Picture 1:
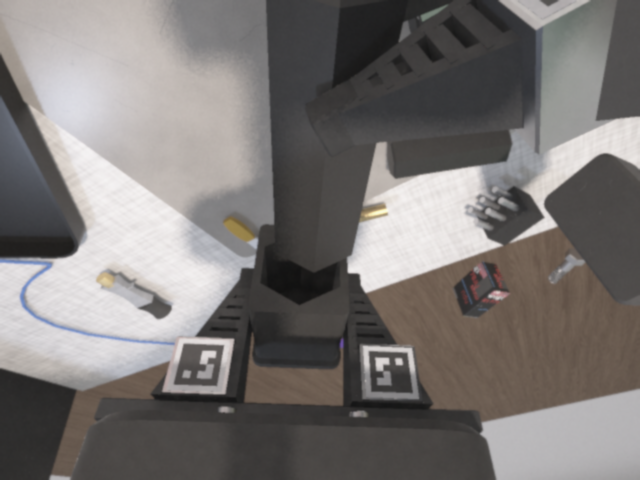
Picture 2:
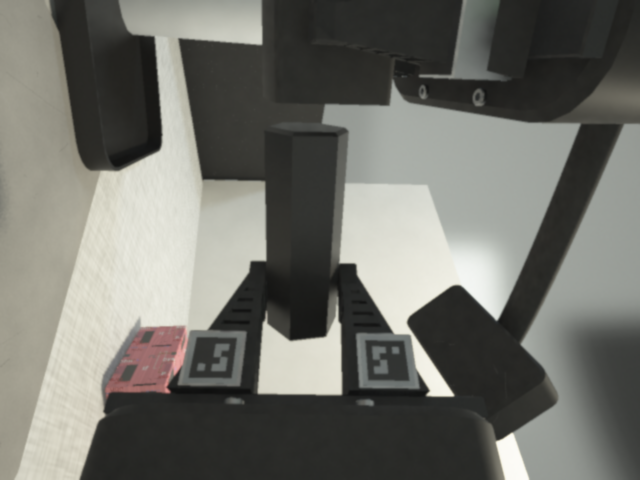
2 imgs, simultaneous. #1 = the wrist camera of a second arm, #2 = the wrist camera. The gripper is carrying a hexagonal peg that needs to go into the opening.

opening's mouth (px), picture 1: (301, 265)
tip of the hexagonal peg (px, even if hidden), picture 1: (313, 239)
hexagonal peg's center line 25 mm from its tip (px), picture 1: (318, 180)
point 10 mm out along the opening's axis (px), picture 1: (302, 247)
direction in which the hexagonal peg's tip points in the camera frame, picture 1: [-0.07, 0.63, 0.78]
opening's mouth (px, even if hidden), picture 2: (322, 100)
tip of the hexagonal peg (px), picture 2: (307, 126)
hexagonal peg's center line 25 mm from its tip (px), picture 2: (305, 203)
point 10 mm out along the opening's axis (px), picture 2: (321, 133)
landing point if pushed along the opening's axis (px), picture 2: (308, 101)
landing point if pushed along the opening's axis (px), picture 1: (312, 253)
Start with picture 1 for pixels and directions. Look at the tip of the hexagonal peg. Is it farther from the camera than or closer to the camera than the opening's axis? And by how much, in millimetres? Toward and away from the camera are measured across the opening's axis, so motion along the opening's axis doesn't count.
5 mm farther
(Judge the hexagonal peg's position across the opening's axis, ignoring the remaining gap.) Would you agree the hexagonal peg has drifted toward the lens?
No
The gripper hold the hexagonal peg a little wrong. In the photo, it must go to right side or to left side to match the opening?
Left side
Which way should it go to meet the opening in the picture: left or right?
Left
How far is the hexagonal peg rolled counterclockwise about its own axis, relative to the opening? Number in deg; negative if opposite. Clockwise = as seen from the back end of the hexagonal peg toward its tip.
1.3
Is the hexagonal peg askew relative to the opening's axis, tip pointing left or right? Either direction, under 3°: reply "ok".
ok
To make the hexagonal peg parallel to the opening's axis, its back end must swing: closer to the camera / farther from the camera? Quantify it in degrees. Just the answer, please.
0.1° closer
